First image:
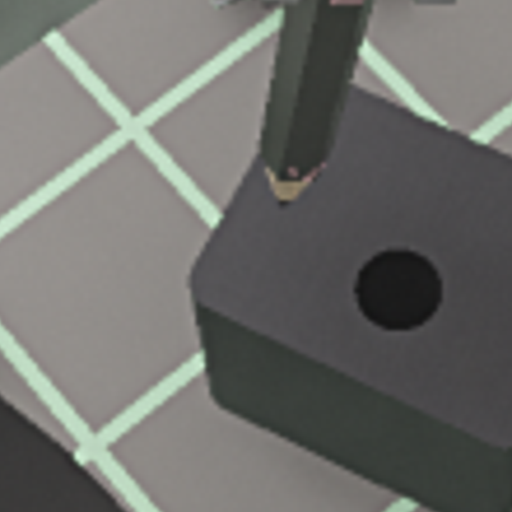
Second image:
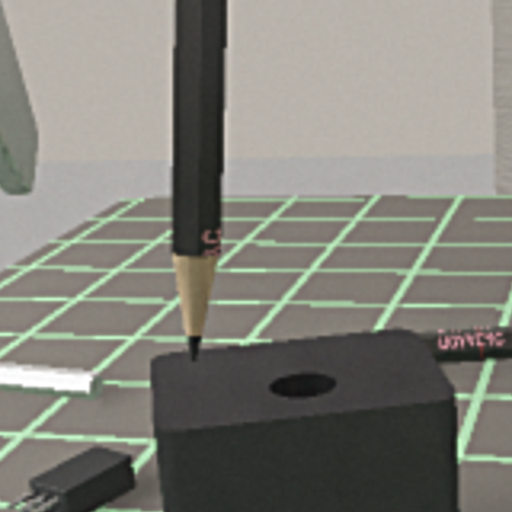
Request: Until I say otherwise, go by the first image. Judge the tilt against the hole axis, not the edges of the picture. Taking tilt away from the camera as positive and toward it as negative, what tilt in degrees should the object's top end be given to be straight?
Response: +3°
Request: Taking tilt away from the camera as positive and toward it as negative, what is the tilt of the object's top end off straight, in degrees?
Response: -3°
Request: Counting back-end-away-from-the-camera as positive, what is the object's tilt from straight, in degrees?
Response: -3 degrees
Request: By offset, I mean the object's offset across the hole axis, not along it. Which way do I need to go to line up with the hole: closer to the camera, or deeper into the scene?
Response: Closer to the camera.
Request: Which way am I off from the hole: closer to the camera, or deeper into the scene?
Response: Deeper into the scene.
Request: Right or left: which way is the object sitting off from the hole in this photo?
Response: left
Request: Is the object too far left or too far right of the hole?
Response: left
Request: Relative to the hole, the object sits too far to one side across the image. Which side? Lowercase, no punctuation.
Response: left
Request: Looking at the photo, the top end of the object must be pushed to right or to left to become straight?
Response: left
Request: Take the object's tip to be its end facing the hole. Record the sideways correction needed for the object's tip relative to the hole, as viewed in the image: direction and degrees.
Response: Right, 6°
